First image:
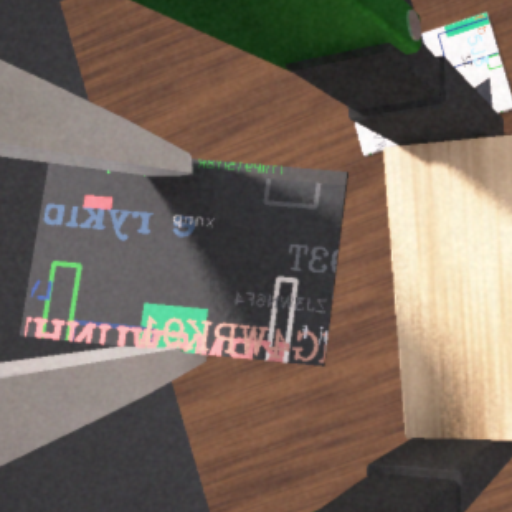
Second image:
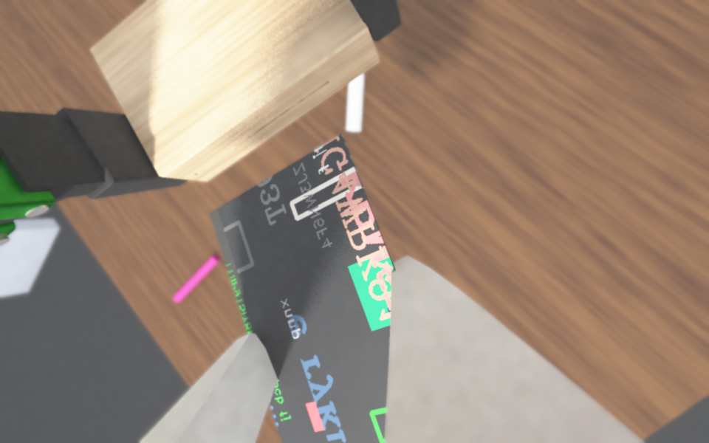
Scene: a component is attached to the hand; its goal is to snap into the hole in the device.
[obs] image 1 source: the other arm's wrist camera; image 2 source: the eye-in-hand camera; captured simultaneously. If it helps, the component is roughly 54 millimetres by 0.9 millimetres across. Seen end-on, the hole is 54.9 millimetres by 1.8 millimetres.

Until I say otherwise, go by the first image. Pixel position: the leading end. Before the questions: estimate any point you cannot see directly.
[336, 268]
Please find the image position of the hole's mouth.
[409, 271]
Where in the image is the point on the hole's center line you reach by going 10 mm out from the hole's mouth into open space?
[376, 272]
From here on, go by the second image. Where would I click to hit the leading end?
[269, 177]
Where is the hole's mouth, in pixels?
[259, 130]
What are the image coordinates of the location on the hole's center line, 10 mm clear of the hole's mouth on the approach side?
[274, 156]
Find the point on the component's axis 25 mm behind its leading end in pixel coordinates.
[296, 254]
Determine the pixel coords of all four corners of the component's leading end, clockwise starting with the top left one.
[212, 211], [336, 136], [338, 136], [214, 211]
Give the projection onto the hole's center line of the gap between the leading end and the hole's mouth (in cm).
1.76
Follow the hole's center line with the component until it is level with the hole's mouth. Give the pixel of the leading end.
[241, 128]
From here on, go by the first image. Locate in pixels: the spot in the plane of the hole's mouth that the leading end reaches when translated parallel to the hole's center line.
[397, 264]
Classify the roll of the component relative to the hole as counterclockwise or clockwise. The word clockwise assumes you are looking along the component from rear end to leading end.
Counterclockwise
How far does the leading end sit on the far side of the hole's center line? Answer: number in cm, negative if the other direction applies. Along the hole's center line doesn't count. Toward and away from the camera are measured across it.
-0.88
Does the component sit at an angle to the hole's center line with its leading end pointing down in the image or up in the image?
Down
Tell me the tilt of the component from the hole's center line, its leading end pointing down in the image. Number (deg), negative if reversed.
8
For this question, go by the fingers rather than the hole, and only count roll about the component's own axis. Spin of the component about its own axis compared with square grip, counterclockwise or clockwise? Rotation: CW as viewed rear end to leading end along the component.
Counterclockwise
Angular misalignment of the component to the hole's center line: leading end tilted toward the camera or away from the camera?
Away
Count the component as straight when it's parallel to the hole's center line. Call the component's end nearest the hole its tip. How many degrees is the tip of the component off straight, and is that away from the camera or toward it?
7°, away from the camera
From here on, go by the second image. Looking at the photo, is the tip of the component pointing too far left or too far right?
It's pointing too far right.
